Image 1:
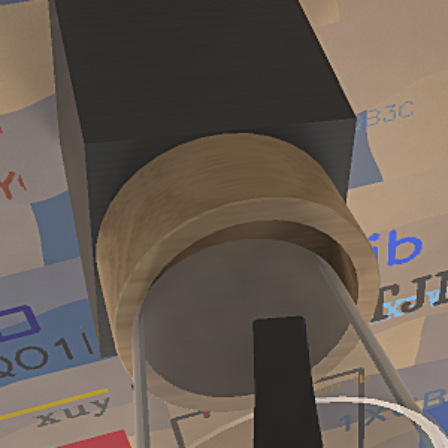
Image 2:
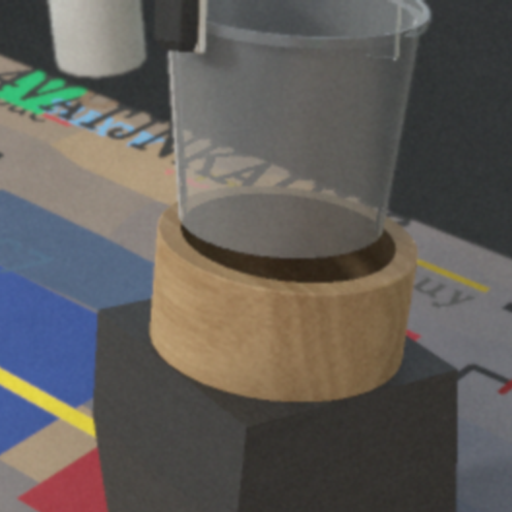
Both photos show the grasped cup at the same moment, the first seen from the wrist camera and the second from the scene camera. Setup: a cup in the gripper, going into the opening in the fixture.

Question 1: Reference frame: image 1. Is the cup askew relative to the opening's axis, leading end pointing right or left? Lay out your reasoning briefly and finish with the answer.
Leading end at [241, 326]
10 mm back along its center line: [251, 360]
If it were straight, that would be at [254, 359]
The difference has a component of 2.9 px left
At about 5.11 px/mm, that's 2.9 / 5.11 = 0.6 mm
Its tail end leans asin(0.6 / 10) = 3° that way, so its leading end points right
Answer: Right

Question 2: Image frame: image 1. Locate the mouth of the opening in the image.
[250, 314]

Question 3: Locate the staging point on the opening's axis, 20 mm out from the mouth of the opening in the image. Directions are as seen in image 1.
[278, 381]

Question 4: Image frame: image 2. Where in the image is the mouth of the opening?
[289, 236]

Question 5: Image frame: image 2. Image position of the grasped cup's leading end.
[281, 218]

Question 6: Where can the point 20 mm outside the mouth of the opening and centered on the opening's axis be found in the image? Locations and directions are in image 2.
[298, 149]

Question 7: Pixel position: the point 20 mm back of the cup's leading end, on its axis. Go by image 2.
[287, 129]

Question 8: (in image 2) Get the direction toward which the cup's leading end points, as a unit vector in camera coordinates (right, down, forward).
[-0.08, 0.87, 0.49]

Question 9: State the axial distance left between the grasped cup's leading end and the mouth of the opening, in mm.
3.0

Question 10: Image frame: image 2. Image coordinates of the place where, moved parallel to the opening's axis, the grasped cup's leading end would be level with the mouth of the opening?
[280, 231]

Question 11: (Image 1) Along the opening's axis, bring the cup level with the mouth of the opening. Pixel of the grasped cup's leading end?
[237, 317]
